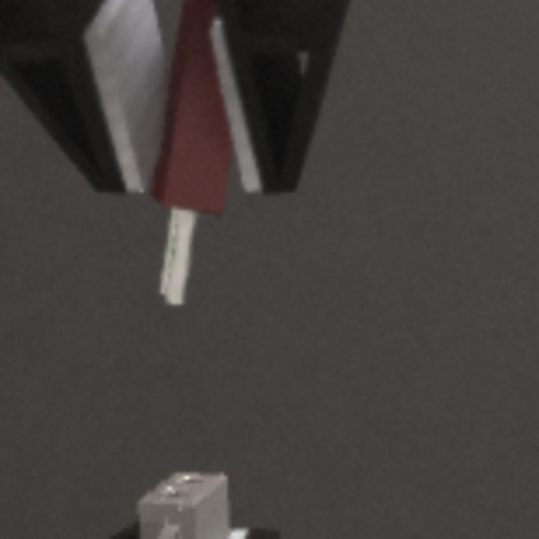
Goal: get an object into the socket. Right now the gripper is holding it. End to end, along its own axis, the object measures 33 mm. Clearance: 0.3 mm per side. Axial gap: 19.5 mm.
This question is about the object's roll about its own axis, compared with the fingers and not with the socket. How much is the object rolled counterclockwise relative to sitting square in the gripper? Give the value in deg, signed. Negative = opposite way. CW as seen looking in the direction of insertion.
28
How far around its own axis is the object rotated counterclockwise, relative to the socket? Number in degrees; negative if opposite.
28
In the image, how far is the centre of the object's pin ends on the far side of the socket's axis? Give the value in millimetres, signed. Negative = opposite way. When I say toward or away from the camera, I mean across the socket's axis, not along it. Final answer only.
1
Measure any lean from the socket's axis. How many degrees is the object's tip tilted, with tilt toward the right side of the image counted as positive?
-9°
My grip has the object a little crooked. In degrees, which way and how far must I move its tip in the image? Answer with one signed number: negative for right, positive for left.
-9°
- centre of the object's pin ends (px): (171, 298)
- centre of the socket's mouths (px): (183, 485)
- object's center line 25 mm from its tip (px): (209, 56)
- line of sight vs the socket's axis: 75 deg
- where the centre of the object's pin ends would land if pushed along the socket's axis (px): (179, 482)
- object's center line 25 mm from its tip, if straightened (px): (170, 54)
